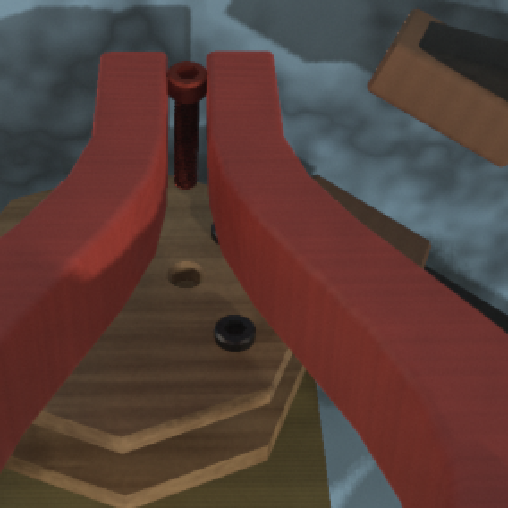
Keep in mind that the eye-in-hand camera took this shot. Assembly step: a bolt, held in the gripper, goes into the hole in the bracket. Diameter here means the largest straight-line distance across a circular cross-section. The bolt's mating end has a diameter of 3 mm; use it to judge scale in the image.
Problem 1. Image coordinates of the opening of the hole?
(186, 274)

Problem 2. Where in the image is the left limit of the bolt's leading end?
(173, 181)

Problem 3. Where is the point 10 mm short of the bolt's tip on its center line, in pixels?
(186, 120)

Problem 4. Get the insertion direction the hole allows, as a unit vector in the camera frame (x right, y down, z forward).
[0.02, 0.80, 0.60]

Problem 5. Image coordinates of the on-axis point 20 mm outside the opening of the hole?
(184, 146)

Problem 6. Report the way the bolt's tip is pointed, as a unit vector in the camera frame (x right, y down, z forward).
[-0.01, 0.74, 0.67]

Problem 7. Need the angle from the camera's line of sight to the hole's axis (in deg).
46

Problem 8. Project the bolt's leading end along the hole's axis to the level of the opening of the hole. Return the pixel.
(186, 244)

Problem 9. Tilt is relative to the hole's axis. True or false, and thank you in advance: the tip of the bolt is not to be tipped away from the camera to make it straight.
True

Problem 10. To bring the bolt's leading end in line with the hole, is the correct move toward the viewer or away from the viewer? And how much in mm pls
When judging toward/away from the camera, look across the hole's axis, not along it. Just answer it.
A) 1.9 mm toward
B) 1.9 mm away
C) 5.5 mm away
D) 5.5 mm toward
D

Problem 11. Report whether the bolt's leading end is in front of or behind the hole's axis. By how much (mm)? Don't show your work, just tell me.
5.5 mm behind
